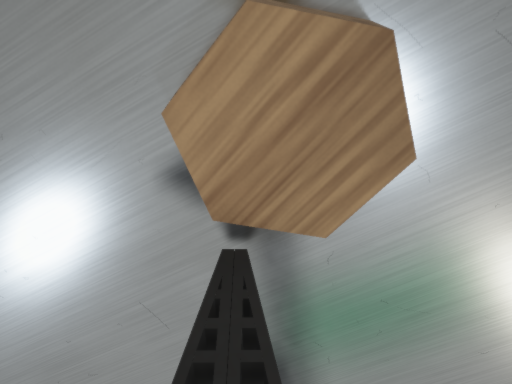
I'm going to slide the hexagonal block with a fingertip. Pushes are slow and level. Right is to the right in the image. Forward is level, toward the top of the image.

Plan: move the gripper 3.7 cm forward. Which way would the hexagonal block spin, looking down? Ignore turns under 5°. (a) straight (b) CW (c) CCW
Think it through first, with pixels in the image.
The push goes from (235, 260) to (233, 165).
In the image, it goes mostly up.
The center of mass is at (289, 123).
The push's line passes left of the center of mass.
Pushing up, left of the center of mass, turns it clockwise.
Answer: b

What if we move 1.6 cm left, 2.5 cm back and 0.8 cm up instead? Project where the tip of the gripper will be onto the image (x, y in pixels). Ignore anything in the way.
(191, 328)
